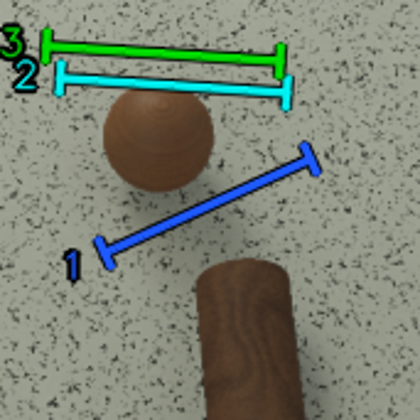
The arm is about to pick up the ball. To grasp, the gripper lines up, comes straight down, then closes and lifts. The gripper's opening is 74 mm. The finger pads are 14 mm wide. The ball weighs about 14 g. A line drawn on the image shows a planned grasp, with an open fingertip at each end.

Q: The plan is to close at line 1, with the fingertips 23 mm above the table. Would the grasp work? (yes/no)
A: no
